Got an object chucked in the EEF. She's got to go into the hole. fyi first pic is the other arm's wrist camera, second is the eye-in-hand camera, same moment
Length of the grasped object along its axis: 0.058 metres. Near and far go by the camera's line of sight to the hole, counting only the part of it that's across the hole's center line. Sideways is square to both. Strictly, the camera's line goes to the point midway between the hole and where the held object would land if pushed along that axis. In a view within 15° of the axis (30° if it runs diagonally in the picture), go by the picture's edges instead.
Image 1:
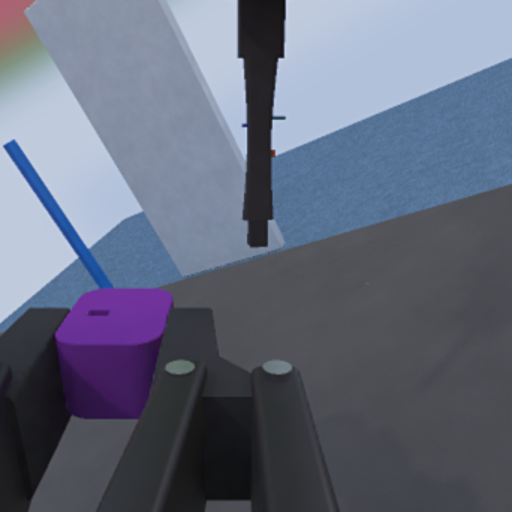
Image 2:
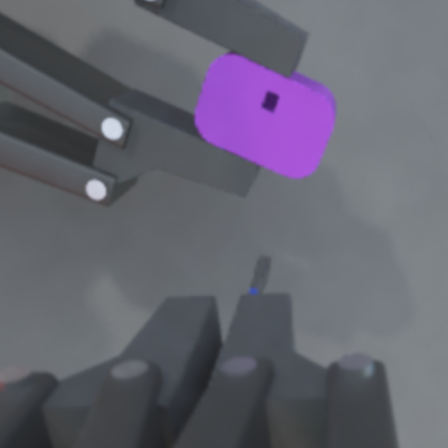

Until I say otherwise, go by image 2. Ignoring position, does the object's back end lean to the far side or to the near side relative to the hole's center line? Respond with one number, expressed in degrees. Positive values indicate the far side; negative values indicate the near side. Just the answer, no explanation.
0
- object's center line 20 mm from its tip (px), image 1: (259, 145)
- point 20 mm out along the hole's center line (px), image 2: (259, 117)
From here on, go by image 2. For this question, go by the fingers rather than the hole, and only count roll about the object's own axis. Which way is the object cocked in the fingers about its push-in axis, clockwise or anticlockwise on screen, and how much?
clockwise, 13°
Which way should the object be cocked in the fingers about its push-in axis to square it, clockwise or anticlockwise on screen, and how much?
anticlockwise, 13°
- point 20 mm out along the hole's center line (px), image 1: (86, 213)
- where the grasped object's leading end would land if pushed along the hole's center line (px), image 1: (256, 292)
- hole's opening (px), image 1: (98, 312)
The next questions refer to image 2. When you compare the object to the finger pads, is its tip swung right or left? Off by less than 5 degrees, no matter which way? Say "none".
none
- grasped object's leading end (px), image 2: (264, 263)
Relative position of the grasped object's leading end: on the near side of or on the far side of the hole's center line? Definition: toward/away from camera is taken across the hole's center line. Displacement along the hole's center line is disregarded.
far side
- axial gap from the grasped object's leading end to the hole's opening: 11 mm
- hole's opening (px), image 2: (270, 101)
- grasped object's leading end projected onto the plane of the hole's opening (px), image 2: (269, 248)
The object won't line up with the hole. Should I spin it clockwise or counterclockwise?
Spin it 13° clockwise.
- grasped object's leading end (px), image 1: (257, 245)
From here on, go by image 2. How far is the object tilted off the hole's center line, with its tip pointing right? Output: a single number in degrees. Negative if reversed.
0
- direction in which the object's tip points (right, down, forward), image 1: [0.00, 0.89, 0.46]
